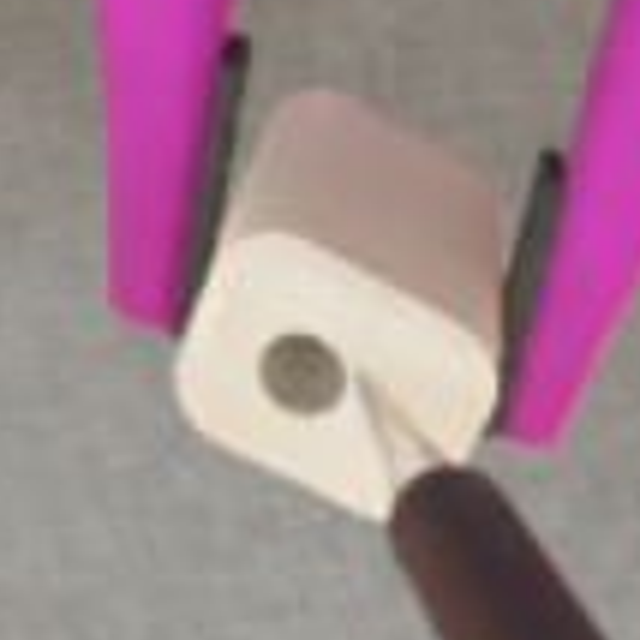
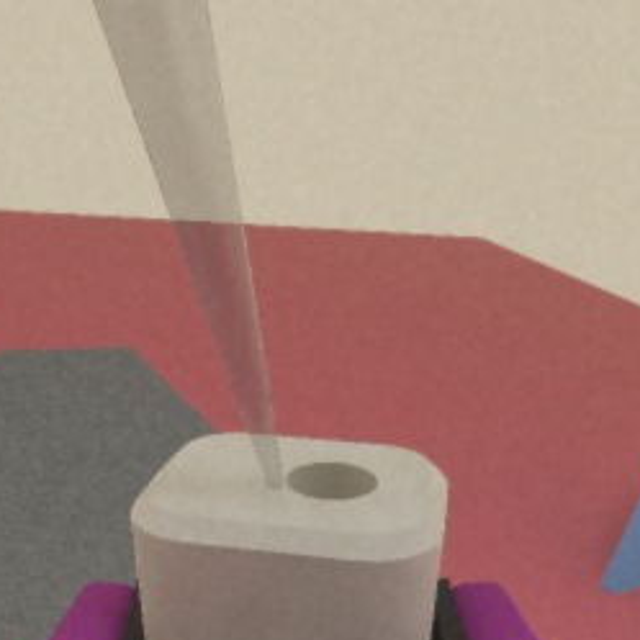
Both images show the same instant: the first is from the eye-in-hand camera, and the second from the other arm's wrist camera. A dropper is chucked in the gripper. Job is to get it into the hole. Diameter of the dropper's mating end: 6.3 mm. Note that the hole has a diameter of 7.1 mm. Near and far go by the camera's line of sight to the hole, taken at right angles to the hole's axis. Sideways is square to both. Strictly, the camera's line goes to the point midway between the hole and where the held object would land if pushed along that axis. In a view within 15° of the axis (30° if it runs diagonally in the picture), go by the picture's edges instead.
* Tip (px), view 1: (359, 375)
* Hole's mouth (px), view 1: (302, 375)
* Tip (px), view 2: (275, 485)
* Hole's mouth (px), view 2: (331, 480)
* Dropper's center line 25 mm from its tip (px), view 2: (180, 114)
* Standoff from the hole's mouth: 0.3 mm
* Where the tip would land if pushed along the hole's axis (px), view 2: (275, 488)
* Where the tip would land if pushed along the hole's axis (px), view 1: (359, 374)
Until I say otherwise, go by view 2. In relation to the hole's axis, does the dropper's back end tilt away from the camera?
No
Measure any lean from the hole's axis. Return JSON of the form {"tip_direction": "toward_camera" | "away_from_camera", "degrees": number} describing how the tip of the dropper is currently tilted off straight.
{"tip_direction": "away_from_camera", "degrees": 13}
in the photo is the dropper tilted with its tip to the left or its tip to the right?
right
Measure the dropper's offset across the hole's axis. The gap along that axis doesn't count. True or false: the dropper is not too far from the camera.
True
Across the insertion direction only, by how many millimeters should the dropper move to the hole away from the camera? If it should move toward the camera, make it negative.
+1.7 mm
